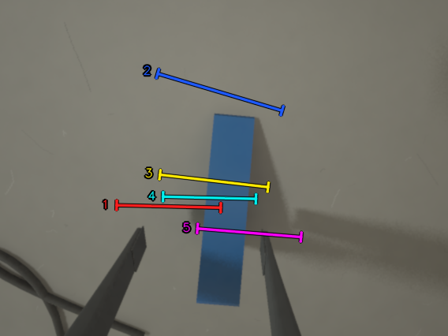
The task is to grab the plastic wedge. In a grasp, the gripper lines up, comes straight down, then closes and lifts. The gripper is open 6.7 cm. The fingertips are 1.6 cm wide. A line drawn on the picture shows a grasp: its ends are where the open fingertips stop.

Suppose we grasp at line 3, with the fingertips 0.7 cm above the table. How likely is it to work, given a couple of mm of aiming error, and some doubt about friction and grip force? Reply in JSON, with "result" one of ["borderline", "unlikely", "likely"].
{"result": "likely"}
